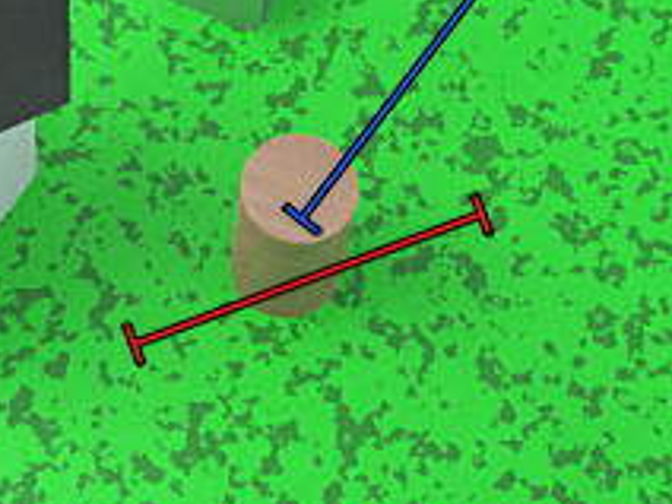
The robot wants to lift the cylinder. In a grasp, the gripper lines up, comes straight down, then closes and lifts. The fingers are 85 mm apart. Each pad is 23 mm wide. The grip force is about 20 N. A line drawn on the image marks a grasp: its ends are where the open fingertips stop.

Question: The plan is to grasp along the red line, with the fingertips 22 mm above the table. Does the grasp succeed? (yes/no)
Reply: yes
